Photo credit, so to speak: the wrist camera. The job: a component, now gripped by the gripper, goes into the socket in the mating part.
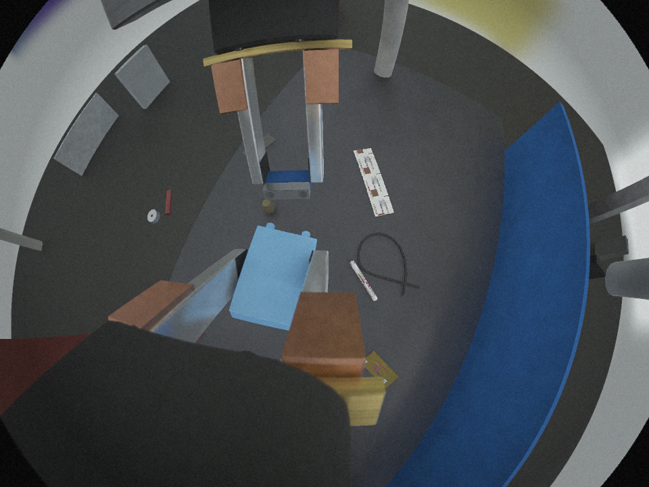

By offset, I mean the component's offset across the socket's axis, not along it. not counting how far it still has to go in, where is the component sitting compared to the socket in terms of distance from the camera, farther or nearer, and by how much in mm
farther, 5.2 mm
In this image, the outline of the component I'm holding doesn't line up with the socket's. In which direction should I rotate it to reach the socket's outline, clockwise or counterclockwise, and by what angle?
Counterclockwise, 15°.
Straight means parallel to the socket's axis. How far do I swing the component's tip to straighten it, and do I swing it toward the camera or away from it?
4°, toward the camera
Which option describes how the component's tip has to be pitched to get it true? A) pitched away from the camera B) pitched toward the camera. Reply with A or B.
B
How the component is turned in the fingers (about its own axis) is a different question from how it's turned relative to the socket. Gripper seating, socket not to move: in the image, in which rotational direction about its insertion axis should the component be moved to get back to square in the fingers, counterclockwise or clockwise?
Counterclockwise
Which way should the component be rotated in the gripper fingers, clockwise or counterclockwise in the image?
Counterclockwise
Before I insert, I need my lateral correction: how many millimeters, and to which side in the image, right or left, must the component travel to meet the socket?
6.0 mm, left
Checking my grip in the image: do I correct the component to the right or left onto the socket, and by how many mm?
Left, 6.0 mm
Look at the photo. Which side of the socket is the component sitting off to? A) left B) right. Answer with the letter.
B
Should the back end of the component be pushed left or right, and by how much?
Right, 5°
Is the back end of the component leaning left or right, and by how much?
Left, 5°
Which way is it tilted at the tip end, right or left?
right
